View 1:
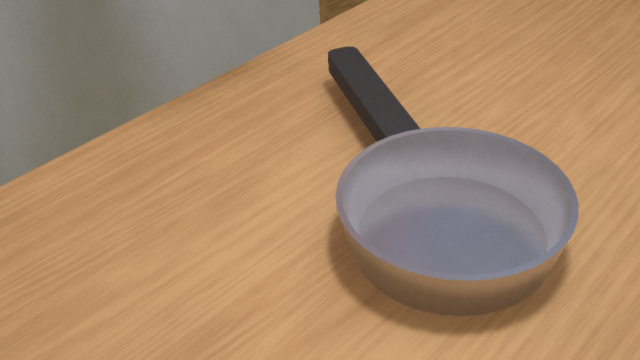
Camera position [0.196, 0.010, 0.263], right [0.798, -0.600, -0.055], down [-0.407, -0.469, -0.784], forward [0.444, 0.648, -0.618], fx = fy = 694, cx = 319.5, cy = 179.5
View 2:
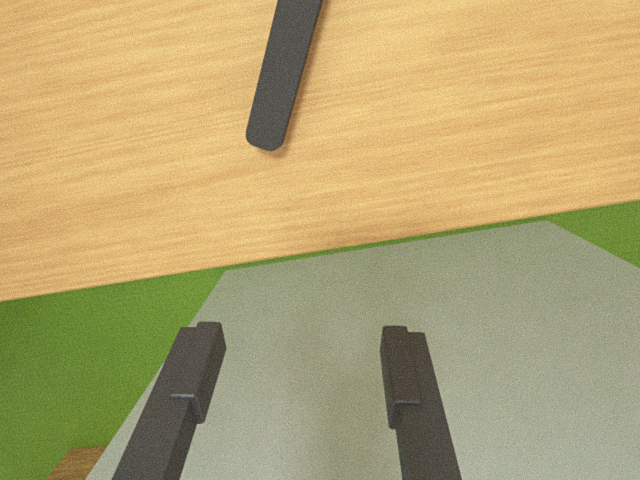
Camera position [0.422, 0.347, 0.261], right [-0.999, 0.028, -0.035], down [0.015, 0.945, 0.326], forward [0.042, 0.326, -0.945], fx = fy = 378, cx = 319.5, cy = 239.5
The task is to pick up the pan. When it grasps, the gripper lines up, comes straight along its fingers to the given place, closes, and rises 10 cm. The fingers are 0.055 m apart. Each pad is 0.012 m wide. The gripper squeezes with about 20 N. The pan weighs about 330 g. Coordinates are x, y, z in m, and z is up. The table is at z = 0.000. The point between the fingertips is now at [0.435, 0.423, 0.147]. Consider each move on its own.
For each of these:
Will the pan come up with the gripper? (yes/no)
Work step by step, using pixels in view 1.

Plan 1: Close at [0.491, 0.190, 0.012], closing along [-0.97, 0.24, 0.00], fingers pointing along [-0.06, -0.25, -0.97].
Open fingertips: [524, 180] and [602, 153]
Their height above the table: 0.012 m
Way in: a finger hits the pan at [509, 142].
Answer: no

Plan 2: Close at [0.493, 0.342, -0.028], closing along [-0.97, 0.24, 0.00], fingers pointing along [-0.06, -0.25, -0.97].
Open fingertips: [357, 125] and [422, 106]
Their height above the table: -0.028 m
Way in: a finger hits the pan at [334, 48].
Answer: no
